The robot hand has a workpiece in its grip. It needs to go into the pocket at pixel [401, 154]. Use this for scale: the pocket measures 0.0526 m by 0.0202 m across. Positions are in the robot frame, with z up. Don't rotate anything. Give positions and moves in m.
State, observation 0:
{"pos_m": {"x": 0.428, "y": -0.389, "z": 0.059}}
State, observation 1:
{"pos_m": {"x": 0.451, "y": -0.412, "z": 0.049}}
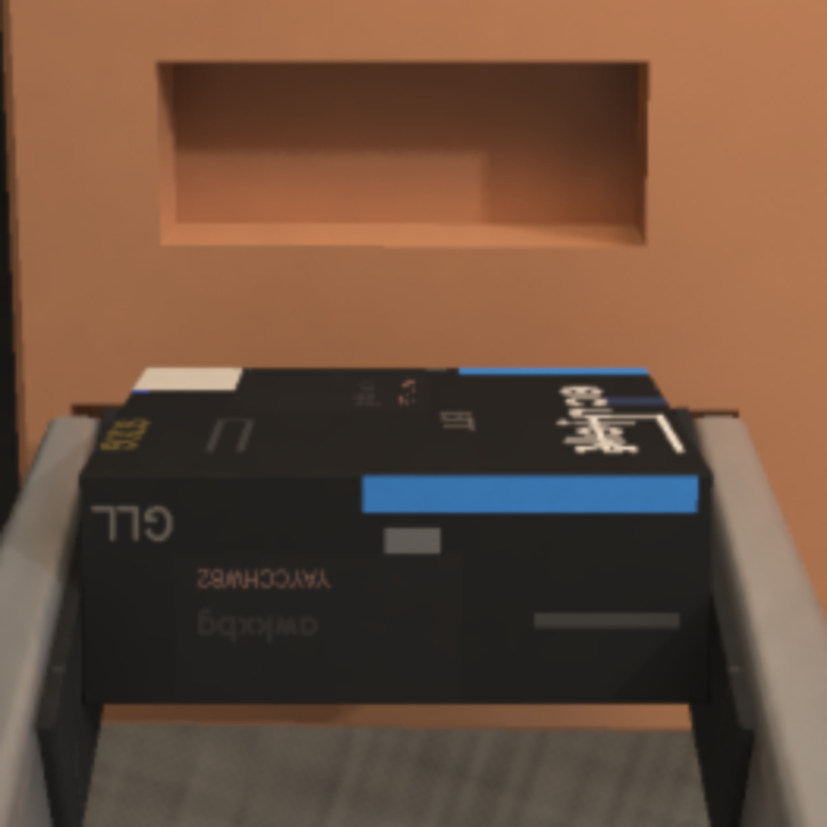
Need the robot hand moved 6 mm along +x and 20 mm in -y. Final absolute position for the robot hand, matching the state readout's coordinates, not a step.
{"x": 0.457, "y": -0.432, "z": 0.049}

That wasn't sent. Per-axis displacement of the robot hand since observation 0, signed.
{"x": 0.023, "y": -0.023, "z": -0.010}
